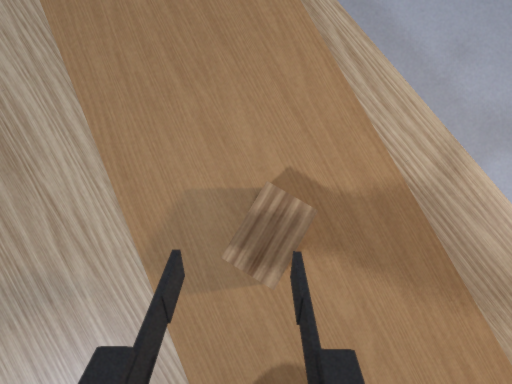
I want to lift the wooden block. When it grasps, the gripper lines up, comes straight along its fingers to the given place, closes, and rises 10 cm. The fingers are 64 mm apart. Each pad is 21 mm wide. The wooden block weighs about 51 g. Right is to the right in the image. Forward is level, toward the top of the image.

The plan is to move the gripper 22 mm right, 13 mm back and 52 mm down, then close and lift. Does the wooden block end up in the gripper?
No.
